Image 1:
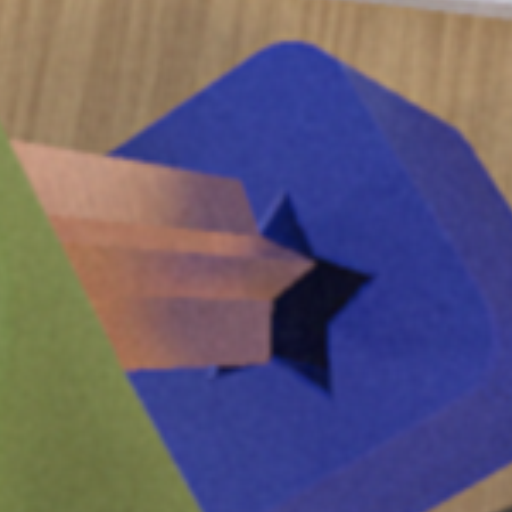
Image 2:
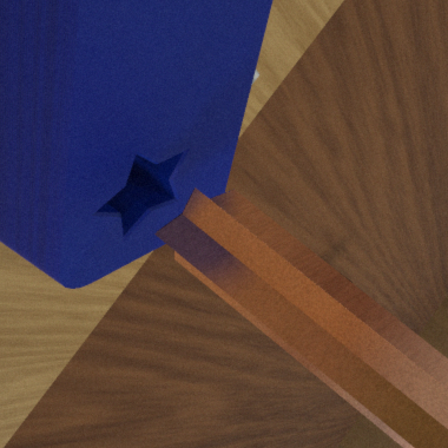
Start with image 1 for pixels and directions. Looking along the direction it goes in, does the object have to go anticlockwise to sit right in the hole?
Yes
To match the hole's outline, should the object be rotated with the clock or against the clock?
against
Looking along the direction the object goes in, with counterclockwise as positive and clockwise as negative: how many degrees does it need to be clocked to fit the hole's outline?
5.5°
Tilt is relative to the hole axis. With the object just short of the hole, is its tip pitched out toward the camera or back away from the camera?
Back away from the camera
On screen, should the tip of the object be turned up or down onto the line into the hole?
down
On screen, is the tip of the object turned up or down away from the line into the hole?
up
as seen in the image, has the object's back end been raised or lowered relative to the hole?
it's been lowered.
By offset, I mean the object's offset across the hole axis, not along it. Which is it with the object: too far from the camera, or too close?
Too far from the camera, 1.0 mm.
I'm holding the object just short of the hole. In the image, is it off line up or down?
up
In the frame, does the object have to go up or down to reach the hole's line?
It has to go down in the frame.
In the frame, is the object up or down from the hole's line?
It's up from the line in the frame.
